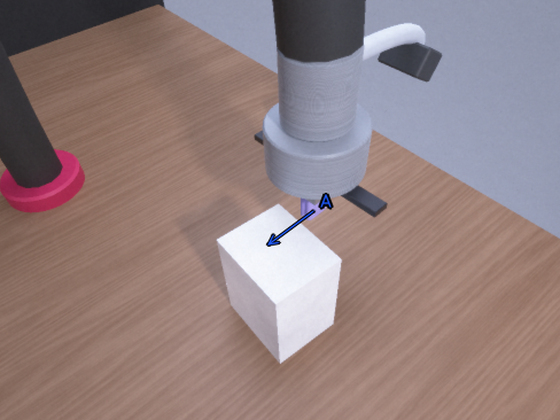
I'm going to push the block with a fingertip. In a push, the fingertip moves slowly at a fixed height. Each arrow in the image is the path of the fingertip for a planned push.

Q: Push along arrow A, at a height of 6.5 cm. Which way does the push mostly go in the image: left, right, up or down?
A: left

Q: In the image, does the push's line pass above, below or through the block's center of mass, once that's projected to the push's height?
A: Above it

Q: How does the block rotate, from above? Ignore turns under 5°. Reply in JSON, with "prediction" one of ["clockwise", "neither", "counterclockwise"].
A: {"prediction": "counterclockwise"}
